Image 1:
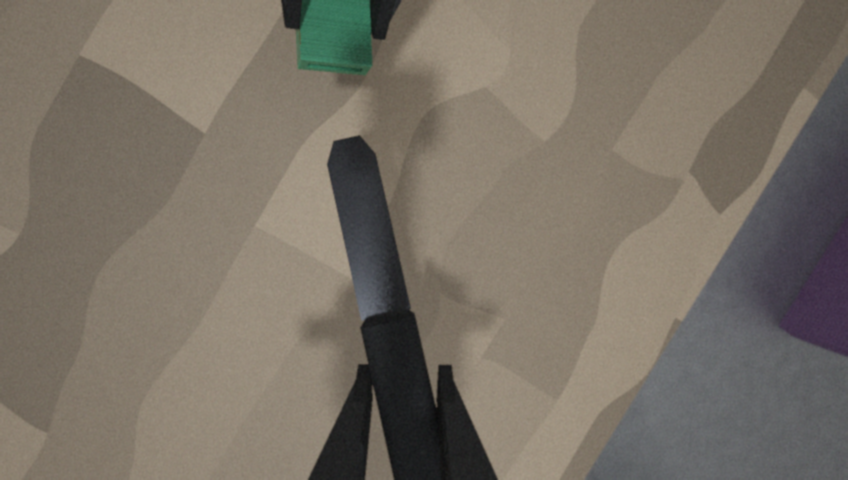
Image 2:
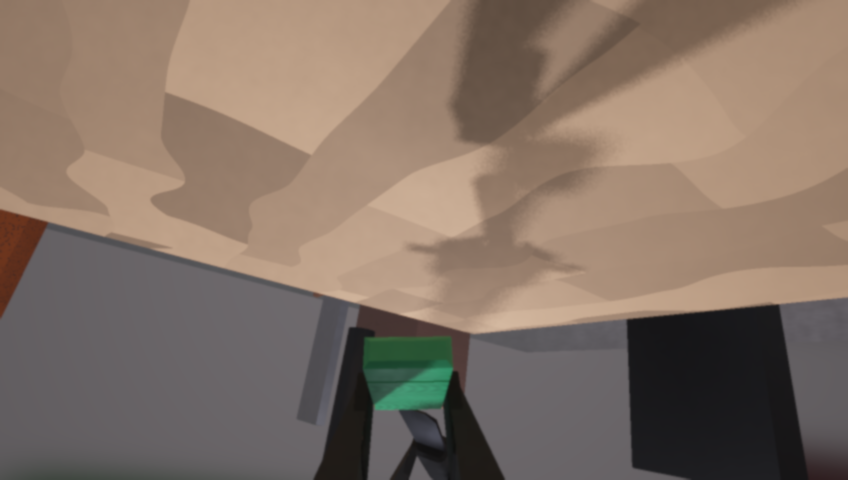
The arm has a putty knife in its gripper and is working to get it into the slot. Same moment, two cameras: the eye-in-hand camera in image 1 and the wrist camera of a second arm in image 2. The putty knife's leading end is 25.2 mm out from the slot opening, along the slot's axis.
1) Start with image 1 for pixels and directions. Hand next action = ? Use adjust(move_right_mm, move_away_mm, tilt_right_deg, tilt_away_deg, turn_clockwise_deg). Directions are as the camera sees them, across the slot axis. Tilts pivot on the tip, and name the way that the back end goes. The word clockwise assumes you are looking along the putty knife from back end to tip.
adjust(-2.8, -0.9, -9, 3, 20)

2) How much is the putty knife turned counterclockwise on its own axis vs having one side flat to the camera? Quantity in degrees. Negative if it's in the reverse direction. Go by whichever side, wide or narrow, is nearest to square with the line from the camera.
4.4
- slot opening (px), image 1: (335, 68)
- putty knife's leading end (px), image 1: (346, 138)
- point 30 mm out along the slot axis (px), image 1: (339, 150)
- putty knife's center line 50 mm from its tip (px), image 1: (377, 273)
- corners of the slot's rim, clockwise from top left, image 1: (308, 63), (362, 68), (360, 72), (306, 67)
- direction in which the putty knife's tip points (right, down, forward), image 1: [-0.23, -0.97, 0.05]
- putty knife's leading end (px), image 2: (415, 409)
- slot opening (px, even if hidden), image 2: (408, 397)
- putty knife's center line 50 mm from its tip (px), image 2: (428, 438)
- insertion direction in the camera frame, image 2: [0.02, -0.55, -0.84]
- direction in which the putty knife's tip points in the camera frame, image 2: [-0.13, -0.61, -0.78]
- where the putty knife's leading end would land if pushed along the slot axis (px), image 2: (415, 396)
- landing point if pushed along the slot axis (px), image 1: (343, 69)

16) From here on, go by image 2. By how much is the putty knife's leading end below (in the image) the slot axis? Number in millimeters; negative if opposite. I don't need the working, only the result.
-0.4
